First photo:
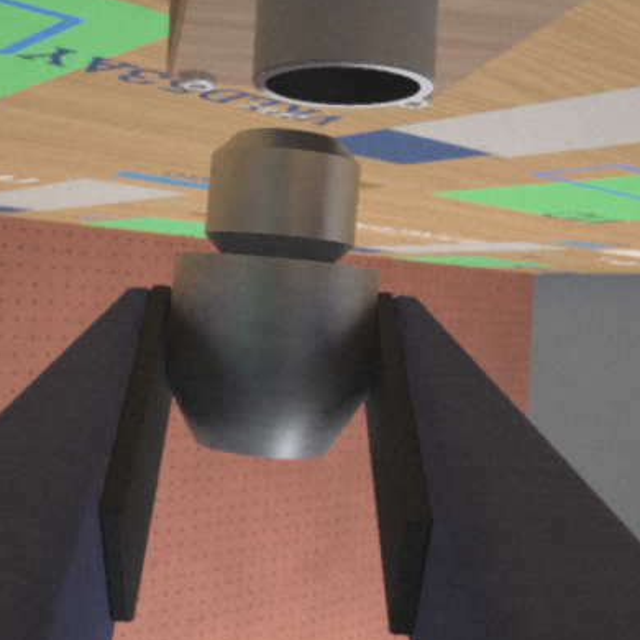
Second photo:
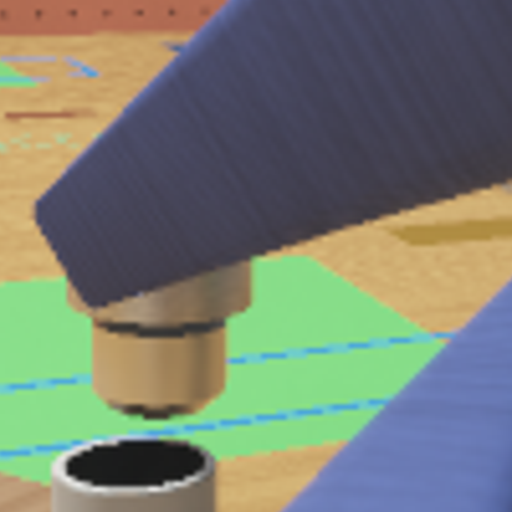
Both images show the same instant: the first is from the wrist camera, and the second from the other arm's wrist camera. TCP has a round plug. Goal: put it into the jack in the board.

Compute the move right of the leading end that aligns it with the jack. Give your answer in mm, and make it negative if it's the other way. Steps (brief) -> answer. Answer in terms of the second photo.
Leading end at (158, 405), jack at (135, 463)
Gap along the axis ≈ 6.1 mm
Pushed straight in, it lands at (159, 449)
Its miss has a component of 24.1 px right
Scale that way ≈ 8.06 px/mm
Offset = 24.1 / 8.06 = 3.0 mm
So: -3.0
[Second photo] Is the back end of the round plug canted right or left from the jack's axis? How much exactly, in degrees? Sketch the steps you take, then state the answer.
Leading end at (158, 405)
10 mm back along its center line: (160, 331)
If it were straight, that would be at (158, 332)
The difference has a component of 1.6 px right
At about 8.08 px/mm, that's 1.6 / 8.08 = 0.2 mm
Its back end leans asin(0.2 / 10) = 1° that way, so its leading end points left
So: 1° right
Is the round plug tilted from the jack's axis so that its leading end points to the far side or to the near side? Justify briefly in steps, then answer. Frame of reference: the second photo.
If it were straight, the round plug would be seen about 71° from end-on
It's seen about 73° from end-on
Its back end leans 73 - 71 = 2° to the far side, so its leading end points to the near side
So: near side
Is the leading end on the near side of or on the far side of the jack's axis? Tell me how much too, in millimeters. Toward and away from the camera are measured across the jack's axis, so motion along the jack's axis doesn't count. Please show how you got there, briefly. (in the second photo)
The second photo: leading end at (158, 405), jack at (135, 463)
The first photo: leading end at (288, 139), jack at (342, 87)
Let g be the gap along the axis, d the offset away from the second photo's camera, and s the offset to the right in the second photo
s ≈ 3.0 mm
In the second photo it looks 7.5 mm out along the axis: 0.93 g + 0.36 d = 7.5
In the first photo it looks -5.7 mm across the axis (right is positive): -0.89 d - 0.46 s = -5.7
Solving: g = 6.2 mm, d = 4.9 mm
So: 4.9 mm to the far side
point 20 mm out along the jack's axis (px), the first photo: (333, 264)
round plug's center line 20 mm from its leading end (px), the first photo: (272, 316)
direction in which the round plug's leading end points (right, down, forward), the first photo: [0.09, -1.00, 0.01]
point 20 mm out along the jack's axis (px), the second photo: (134, 314)
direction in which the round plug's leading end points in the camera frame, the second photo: [-0.08, 0.98, 0.20]
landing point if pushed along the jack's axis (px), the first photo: (290, 85)
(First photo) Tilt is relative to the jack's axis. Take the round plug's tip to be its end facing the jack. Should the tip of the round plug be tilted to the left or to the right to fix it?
The tip should be tilted to the left.
